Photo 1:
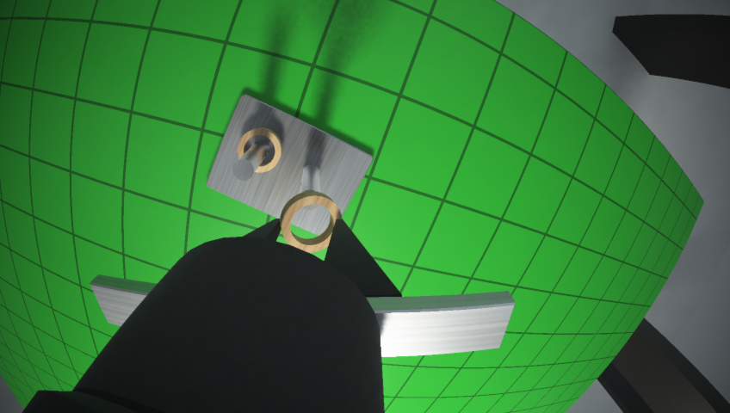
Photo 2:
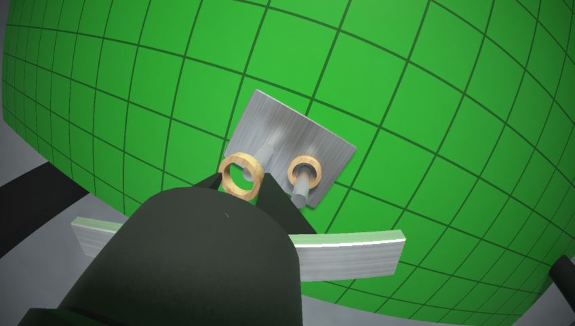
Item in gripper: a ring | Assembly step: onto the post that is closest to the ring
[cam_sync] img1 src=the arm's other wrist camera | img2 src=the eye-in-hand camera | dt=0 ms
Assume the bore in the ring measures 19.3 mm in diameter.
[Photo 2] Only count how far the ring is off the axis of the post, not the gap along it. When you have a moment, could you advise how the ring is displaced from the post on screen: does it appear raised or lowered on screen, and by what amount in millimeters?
Raised, 5 mm
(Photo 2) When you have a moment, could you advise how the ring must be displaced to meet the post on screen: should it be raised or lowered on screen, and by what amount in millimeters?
Lowered, 5 mm
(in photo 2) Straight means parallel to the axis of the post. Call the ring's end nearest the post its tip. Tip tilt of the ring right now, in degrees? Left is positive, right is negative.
-12.8°
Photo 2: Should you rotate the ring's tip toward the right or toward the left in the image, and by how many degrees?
Toward the left, 12.8°
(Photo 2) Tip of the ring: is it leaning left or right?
Right.
